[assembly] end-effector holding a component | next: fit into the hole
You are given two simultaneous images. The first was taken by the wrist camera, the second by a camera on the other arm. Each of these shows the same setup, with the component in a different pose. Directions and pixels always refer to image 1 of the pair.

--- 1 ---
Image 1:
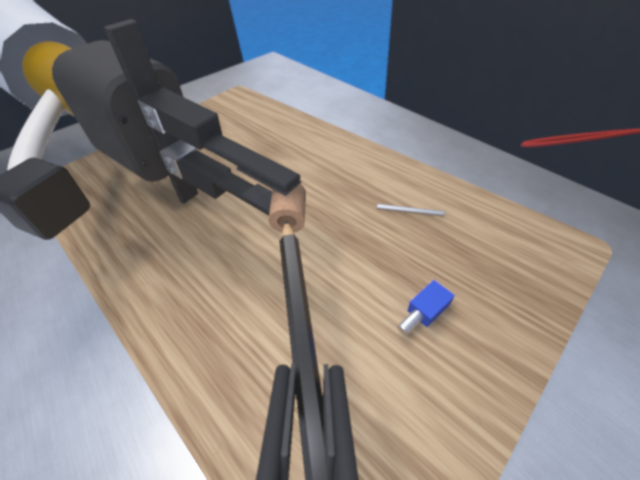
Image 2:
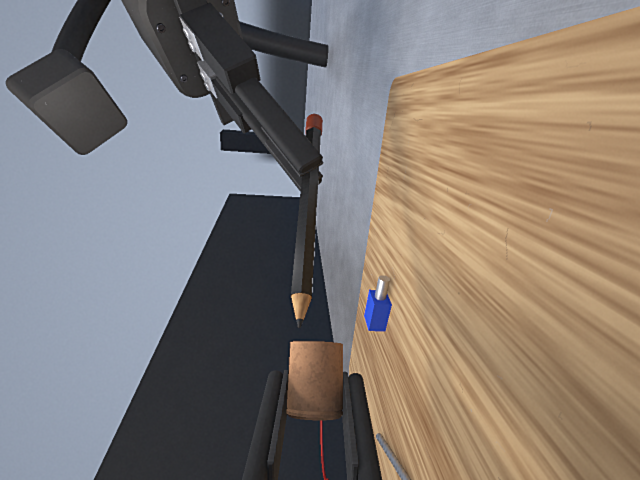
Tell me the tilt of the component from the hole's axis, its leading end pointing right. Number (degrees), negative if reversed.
-9
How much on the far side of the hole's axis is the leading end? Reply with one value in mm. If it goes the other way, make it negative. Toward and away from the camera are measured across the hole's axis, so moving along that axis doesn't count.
-7.0

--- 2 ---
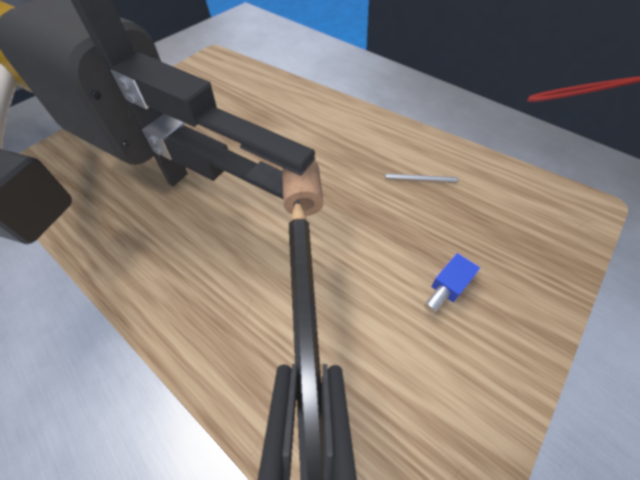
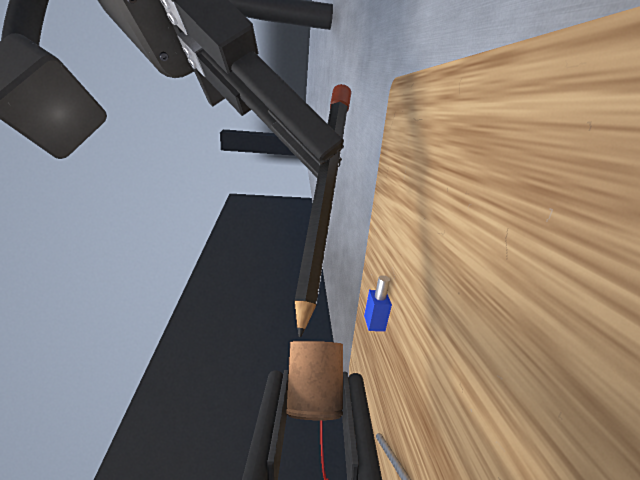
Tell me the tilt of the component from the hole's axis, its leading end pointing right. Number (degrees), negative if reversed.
1
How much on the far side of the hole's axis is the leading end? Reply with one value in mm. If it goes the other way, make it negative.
-6.5
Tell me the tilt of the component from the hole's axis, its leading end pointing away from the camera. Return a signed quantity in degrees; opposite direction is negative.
-7

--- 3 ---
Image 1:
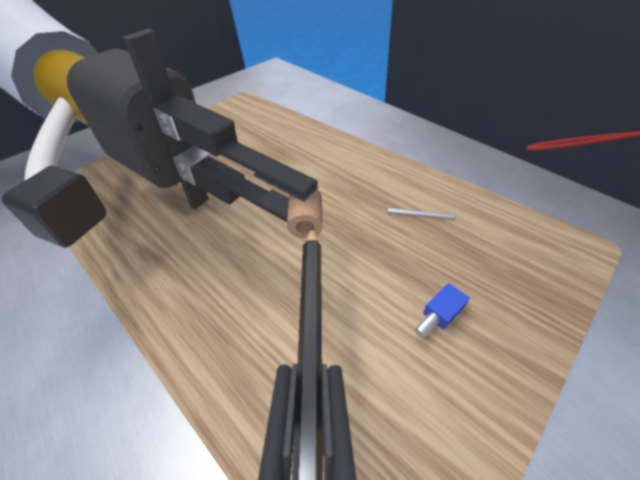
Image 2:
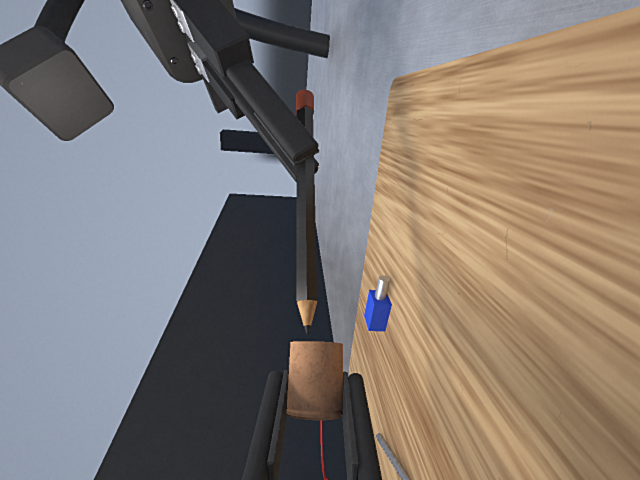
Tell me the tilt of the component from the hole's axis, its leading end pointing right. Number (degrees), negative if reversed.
1
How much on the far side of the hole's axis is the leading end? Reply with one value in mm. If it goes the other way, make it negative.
-3.8
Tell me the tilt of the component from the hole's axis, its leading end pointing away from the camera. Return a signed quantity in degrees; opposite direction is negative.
3
